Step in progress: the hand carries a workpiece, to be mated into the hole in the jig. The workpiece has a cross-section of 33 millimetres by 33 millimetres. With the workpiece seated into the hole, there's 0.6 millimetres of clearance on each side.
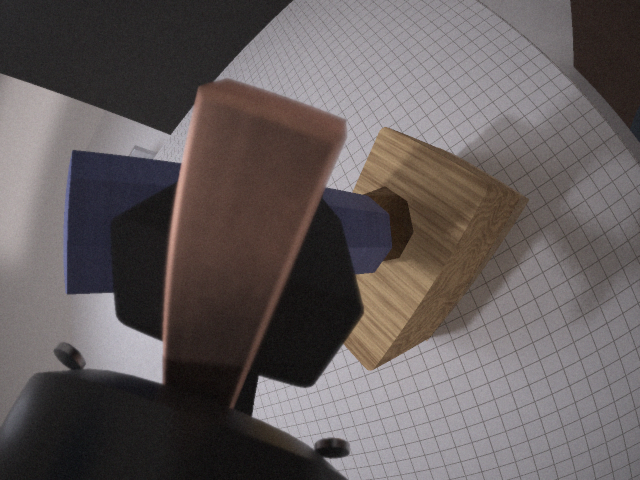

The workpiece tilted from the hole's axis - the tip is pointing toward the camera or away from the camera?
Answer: away

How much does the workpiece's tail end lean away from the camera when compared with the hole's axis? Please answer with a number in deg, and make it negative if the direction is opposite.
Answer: -2

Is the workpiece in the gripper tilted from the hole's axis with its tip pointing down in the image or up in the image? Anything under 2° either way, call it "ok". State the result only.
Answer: down

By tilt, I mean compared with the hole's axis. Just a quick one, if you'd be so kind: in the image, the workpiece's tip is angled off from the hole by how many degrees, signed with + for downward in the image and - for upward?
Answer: +3°

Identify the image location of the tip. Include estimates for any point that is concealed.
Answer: (358, 235)

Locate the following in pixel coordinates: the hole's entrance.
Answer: (380, 225)

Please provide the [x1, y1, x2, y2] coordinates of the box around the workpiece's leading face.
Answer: [330, 196, 391, 273]

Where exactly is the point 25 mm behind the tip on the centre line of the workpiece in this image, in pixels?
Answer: (318, 233)

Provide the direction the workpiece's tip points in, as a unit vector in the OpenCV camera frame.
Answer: [0.70, 0.02, 0.72]

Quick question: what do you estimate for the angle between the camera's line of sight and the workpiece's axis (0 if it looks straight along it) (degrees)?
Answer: 37

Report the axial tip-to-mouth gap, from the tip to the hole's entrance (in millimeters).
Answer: 17

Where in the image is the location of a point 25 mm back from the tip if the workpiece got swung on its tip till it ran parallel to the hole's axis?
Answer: (317, 237)

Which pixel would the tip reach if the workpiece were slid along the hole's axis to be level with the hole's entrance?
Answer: (380, 234)
